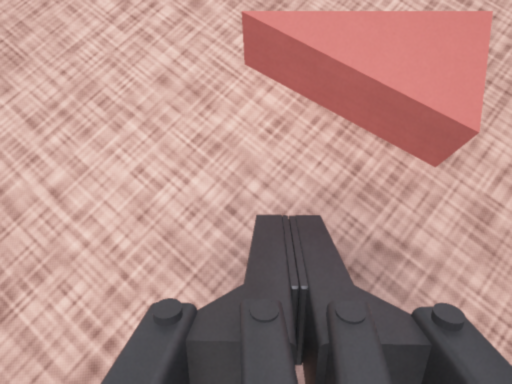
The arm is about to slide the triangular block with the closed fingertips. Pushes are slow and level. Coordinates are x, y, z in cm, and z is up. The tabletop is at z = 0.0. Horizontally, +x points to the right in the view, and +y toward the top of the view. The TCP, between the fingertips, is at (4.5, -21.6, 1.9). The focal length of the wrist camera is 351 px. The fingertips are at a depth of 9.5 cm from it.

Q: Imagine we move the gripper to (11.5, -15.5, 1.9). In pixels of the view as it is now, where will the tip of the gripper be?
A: (498, 59)

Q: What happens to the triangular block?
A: It slides, and turns counterclockwise by about 55° (seen from above).

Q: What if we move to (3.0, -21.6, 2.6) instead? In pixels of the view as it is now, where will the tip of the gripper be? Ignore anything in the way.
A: (231, 242)
